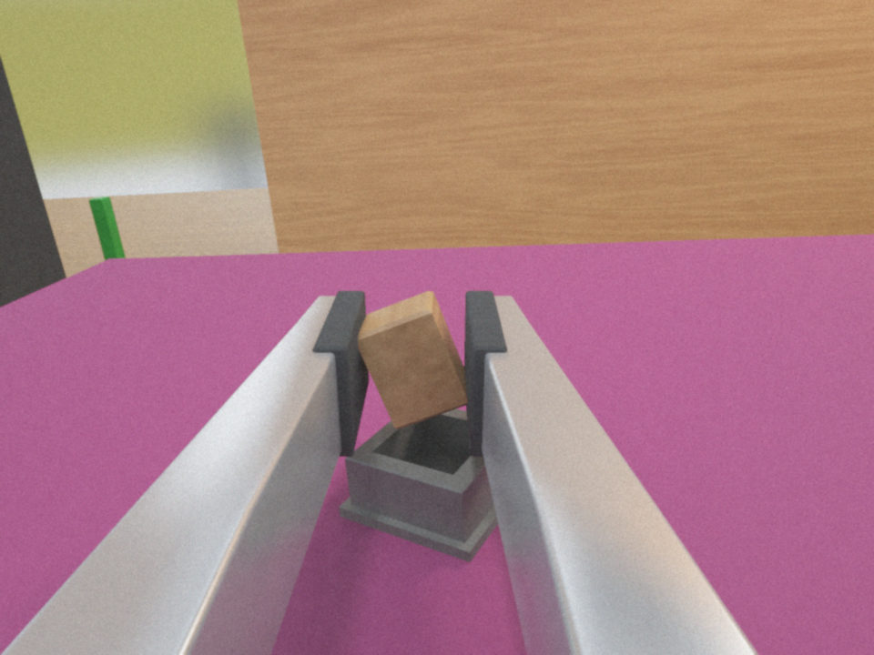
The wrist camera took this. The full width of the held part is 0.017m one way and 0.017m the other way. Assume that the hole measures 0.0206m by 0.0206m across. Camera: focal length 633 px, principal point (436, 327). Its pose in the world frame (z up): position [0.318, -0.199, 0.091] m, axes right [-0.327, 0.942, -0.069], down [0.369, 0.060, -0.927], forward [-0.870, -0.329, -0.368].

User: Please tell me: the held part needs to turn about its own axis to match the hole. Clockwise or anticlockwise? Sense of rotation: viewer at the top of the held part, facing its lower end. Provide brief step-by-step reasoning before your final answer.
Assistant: Across its lower end, its midline runs from (402, 413) to (465, 391)
Matched to the hole, that would run from (408, 405) to (461, 399)
So it's rolled about 30° anticlockwise
=> clockwise
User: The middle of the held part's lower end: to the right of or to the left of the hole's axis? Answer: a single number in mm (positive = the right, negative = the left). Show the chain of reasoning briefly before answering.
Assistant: Lower end at (433, 402), hole at (435, 439)
Gap along the axis ≈ 7.1 mm
Pushed straight in, it lands at (436, 429)
Its miss has a component of 1.2 px to the right
Scale that way ≈ 4.4 px/mm
Offset = 1.2 / 4.4 = 0.3 mm
=> 0.3
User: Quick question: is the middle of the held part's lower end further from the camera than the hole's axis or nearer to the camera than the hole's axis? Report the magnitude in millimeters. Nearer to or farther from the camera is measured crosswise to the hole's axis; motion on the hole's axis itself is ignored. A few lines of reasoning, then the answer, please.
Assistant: Lower end at (433, 402), hole at (435, 439)
Gap along the axis ≈ 7.1 mm
Pushed straight in, it lands at (436, 429)
Its miss has a component of 9.5 px further from the camera
Scale that way ≈ 2.3 px/mm
Offset = 9.5 / 2.3 = 4.1 mm
=> further, 4.1 mm
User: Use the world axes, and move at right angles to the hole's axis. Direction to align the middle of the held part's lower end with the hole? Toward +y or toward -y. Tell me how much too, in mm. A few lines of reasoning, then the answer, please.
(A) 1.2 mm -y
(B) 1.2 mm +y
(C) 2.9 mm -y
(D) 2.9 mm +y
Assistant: Move to the right ≈ -0.3 mm, along [-0.37, 0.93, 0.00]
Move further from the camera ≈ -4.1 mm, along [-0.93, -0.37, 0.00]
y: -0.3 × 0.93 + -4.1 × -0.37 = 1.2 mm
=> B
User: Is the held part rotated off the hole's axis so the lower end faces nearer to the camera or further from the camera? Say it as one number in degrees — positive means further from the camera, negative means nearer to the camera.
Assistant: -5
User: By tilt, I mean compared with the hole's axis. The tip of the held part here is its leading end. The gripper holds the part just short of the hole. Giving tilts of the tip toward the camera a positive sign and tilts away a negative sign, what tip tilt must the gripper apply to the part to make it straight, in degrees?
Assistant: -5°
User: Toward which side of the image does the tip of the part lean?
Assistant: Right
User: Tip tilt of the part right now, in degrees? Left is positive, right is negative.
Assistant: -17°
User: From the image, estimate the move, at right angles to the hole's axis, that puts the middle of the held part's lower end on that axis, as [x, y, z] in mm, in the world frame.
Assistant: [3.9, 1.3, 0.0]
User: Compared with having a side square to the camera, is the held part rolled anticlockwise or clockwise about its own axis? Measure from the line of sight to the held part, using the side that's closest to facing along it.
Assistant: clockwise
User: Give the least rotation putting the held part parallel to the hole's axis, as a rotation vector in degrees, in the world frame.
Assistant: [-18, -2, 0]
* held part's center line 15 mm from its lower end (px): (408, 344)
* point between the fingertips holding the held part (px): (416, 338)
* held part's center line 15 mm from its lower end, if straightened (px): (428, 341)
